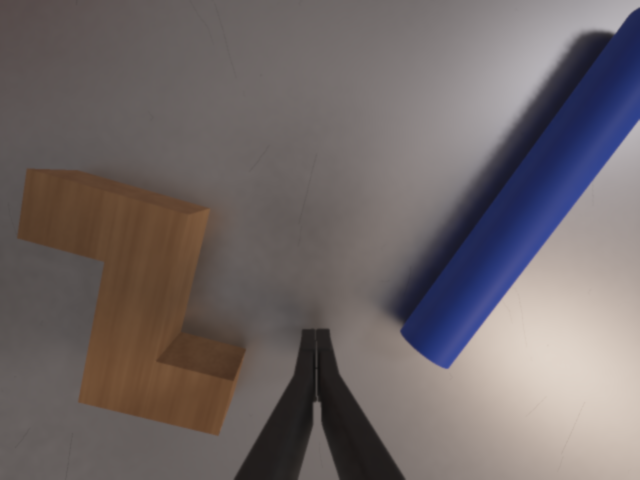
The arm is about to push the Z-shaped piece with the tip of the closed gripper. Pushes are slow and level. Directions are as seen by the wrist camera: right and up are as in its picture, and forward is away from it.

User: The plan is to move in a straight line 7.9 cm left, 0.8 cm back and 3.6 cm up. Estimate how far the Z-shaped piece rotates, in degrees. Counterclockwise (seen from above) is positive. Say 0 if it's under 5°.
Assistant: 18
